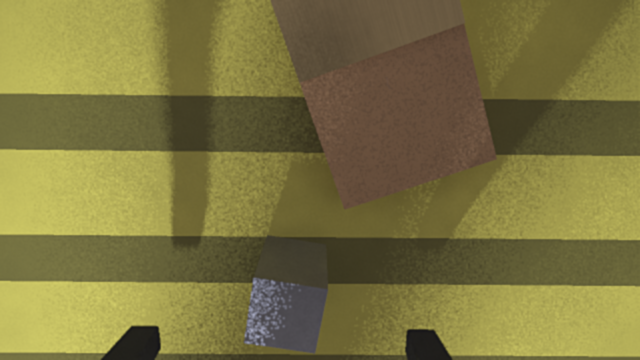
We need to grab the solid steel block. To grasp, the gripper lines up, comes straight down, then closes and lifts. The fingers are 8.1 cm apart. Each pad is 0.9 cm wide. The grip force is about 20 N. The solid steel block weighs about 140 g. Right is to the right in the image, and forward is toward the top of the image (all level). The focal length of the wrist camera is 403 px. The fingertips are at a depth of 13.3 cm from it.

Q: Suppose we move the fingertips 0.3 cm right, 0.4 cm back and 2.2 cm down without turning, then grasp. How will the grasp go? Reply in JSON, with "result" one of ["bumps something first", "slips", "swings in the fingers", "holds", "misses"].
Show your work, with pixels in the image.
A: Open fingertips: (190, 311) and (400, 314)
Their height above the table: 0.6 cm
Way in: clear.
The fingers overlap it by 2.7 cm from their tips.
They meet a corner or a slope.
That's too steep for friction to hold.
Answer: {"result": "slips"}

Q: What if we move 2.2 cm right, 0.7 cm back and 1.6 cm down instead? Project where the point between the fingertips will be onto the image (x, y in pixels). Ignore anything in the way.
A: (345, 327)

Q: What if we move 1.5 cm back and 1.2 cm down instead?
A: (287, 353)
